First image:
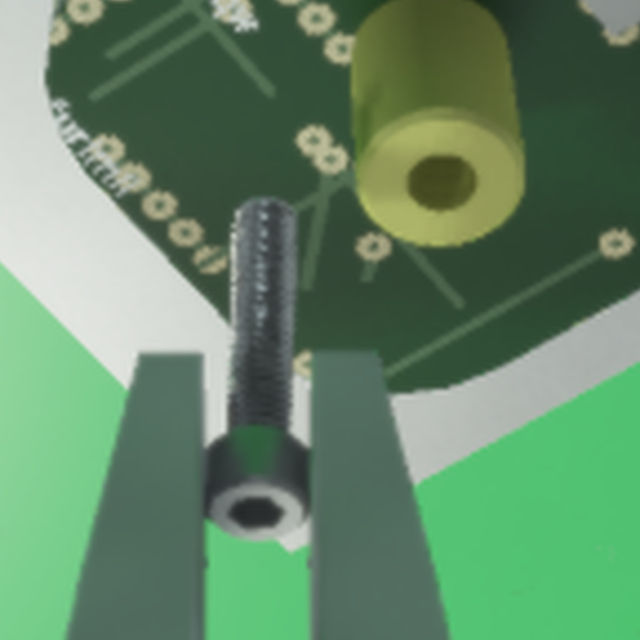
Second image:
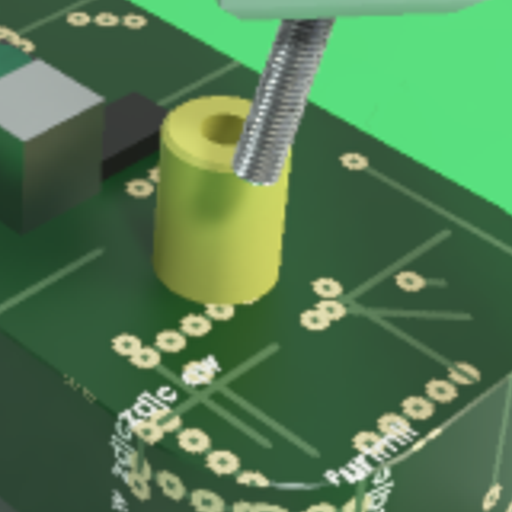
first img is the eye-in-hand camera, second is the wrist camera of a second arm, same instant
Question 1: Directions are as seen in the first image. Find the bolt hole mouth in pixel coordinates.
[441, 182]
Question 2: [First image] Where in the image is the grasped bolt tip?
[265, 215]
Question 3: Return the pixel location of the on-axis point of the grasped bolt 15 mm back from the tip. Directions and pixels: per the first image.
[257, 477]
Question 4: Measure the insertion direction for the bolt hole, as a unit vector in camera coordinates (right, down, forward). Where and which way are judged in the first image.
[0.00, -0.51, 0.86]
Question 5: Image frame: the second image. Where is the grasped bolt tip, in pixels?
[254, 171]
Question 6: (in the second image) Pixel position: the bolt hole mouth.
[226, 129]
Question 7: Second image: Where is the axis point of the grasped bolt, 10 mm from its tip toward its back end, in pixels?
[303, 33]
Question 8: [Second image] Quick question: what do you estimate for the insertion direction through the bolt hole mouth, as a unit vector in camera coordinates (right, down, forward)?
[-0.01, 0.89, 0.46]
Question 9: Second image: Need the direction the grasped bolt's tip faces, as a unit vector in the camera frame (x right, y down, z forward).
[-0.21, 0.86, 0.46]
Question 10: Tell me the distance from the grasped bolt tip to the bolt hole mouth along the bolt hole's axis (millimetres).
3 mm
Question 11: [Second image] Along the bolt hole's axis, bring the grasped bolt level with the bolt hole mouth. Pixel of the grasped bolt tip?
[250, 212]
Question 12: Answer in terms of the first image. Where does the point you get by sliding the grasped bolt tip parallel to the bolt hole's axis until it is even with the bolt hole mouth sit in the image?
[265, 177]
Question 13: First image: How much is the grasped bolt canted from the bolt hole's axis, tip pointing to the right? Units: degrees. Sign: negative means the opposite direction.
+2.2
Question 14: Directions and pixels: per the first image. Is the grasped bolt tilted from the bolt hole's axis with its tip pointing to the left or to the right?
Right
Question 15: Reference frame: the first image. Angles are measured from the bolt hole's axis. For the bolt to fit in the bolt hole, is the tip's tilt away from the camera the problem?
No
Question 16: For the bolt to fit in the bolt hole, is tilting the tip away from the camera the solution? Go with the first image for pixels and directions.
Yes
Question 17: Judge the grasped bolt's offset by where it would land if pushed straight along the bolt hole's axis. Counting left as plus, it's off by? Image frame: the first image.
9 mm
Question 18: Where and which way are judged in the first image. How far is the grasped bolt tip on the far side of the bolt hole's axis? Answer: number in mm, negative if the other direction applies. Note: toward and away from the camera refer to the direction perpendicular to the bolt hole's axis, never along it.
-1
